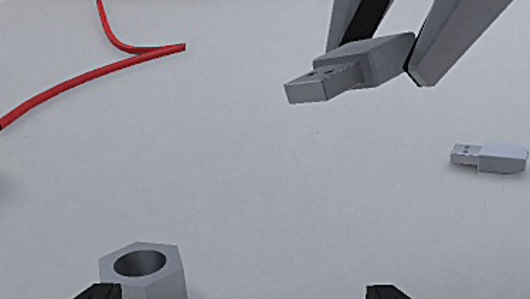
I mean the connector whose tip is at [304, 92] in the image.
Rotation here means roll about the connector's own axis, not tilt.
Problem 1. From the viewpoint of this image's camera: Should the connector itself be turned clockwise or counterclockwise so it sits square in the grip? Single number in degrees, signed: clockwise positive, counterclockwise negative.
13

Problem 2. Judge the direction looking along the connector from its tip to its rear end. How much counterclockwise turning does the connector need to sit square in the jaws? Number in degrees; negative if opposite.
-13

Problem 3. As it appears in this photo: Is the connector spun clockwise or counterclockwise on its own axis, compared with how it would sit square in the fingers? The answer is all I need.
Counterclockwise
